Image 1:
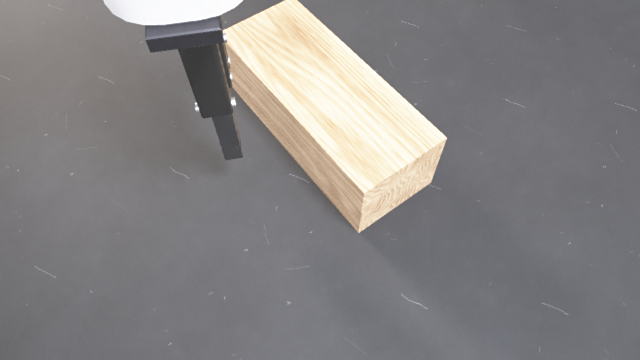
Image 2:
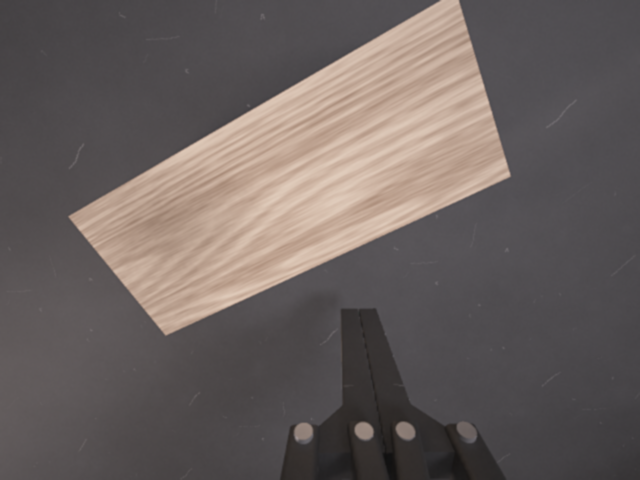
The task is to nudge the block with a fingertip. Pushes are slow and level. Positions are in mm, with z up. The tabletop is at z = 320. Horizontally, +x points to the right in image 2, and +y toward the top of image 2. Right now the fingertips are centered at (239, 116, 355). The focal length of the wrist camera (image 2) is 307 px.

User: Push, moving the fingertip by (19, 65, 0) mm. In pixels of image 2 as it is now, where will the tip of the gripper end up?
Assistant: (417, 167)

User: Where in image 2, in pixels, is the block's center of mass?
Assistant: (289, 185)

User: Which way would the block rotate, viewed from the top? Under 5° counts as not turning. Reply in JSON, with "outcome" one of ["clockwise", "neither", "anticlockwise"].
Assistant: {"outcome": "anticlockwise"}

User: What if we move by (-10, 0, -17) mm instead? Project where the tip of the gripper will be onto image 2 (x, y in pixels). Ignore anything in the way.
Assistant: (334, 298)

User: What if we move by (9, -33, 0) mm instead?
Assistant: (373, 377)

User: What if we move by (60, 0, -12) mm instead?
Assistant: (482, 303)

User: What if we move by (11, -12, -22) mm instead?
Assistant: (373, 312)

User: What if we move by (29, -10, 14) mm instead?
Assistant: (432, 358)

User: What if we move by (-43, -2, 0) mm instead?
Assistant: (260, 321)

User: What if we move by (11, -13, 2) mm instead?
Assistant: (383, 345)

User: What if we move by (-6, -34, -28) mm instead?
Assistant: (339, 340)
